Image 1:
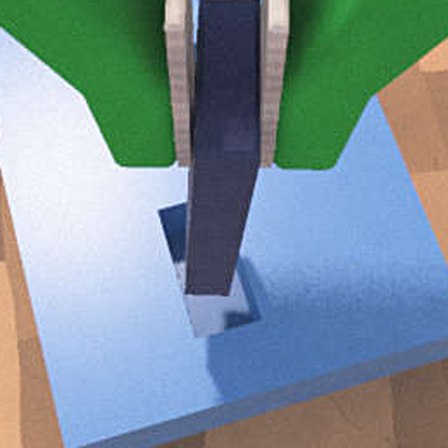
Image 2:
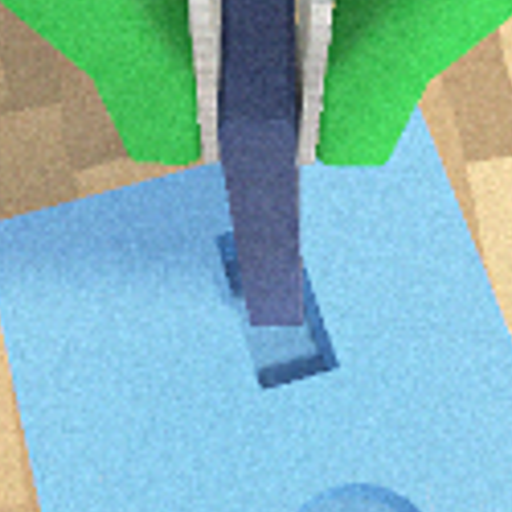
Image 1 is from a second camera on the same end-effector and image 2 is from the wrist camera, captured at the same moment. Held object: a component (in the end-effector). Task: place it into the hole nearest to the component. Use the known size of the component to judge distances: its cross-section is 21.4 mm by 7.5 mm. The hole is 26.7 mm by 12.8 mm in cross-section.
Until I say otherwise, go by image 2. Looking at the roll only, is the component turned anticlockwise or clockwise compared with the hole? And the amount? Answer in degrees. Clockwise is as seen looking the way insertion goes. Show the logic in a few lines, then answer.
Across its leading end, its midline runs from (256,257) to (296,257)
Matched to the hole, that would run from (257,263) to (295,251)
So it's rolled about 18° clockwise
=> Clockwise, 18 degrees

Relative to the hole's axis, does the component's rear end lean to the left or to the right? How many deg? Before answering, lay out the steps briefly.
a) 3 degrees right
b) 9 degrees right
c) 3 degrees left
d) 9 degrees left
Leading end at (276,257)
50 mm back along its center line: (261,85)
If it were straight, that would be at (285,97)
The difference has a component of 25.2 px to the left
At about 9.33 px/mm, that's 25.2 / 9.33 = 2.7 mm
Its rear end leans asin(2.7 / 50) = 3° that way, so its leading end points to the right
=> c

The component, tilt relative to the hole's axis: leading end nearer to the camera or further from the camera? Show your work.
If it were straight, the component would be seen about 20° from end-on
It's seen about 22° from end-on
Its rear end leans 22 - 20 = 2° further from the camera, so its leading end points nearer to the camera
=> Nearer

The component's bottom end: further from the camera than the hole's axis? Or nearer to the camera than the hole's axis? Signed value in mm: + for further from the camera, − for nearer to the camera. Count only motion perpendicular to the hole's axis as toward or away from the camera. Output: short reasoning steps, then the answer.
Image 2: leading end at (276,257), hole at (275,300)
Image 1: leading end at (207,236), hole at (208,263)
Let g be the gap along the axis, d the offset away from image 2's camera, and s the offset to the right in image 2
s ≈ -0.2 mm
In image 2 it looks 6.2 mm out along the axis: 0.3 g + 0.95 d = 6.2
In image 1 it looks 4.7 mm out along the axis: 0.32 g - 0.94 d + 0.09 s = 4.7
Solving: g = 17.6 mm, d = 1.0 mm
=> 1.0
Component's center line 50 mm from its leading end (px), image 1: (224,110)
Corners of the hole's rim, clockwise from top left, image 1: (157,209), (219,192), (261,319), (195,339)
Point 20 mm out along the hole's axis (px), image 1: (206,225)
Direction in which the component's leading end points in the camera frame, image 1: [-0.03, 0.38, 0.93]
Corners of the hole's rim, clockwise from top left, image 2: (213,235), (288,214), (339,368), (261,391)
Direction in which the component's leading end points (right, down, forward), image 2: [0.07, 0.44, 0.90]
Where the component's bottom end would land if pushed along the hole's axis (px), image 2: (274,294)
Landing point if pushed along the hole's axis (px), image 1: (208,268)
